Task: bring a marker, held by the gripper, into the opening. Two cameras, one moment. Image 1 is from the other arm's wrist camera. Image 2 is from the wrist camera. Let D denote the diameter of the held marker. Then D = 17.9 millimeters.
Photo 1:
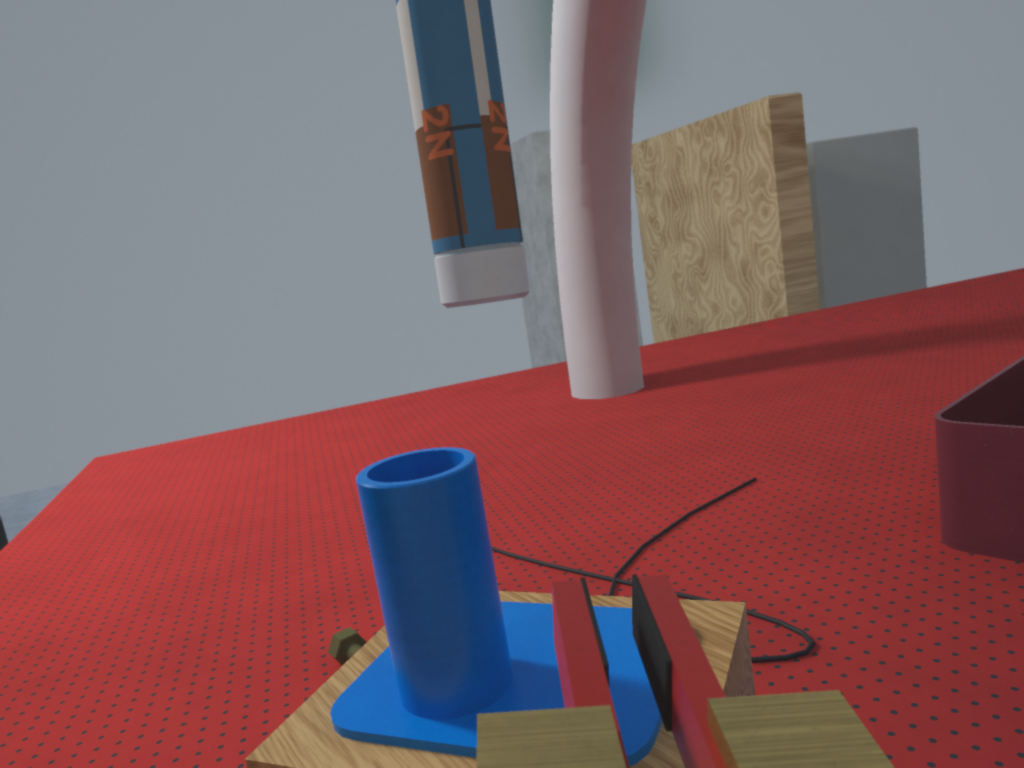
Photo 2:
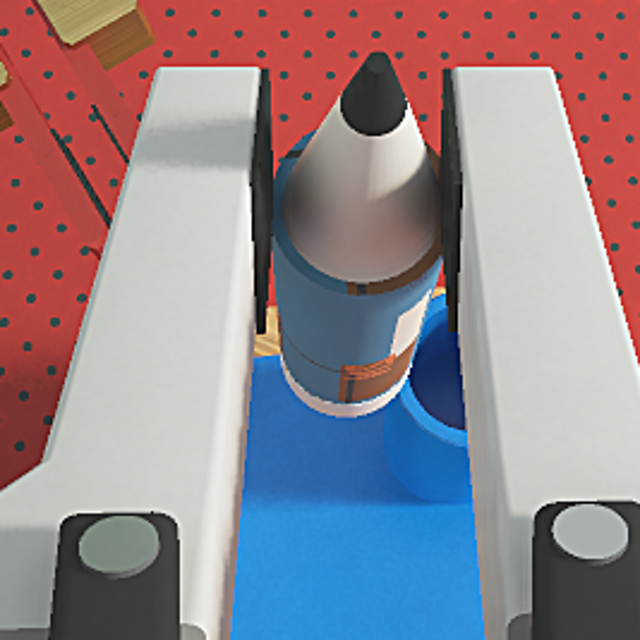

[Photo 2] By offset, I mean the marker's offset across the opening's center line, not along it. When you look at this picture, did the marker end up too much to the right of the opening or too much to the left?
left
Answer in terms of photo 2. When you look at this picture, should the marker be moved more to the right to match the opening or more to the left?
right
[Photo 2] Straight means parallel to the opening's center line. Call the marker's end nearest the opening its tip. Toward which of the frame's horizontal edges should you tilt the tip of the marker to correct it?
Toward the bottom edge
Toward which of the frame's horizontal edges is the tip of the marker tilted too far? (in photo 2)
Toward the top edge
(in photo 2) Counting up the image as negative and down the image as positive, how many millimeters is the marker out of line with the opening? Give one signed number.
+7 mm
